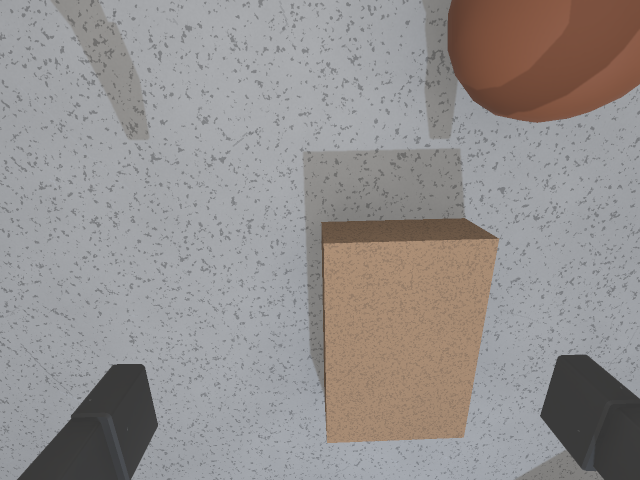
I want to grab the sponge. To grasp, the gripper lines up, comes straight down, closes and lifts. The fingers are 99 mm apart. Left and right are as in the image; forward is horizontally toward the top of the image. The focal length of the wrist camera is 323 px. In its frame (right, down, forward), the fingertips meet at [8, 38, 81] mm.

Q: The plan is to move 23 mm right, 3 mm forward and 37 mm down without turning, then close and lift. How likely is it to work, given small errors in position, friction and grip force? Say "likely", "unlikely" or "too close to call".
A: too close to call

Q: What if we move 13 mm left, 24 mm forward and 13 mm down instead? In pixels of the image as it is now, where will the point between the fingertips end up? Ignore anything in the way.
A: [301, 281]

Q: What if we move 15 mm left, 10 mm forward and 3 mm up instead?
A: [292, 367]

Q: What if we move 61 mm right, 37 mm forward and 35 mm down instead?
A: [534, 209]
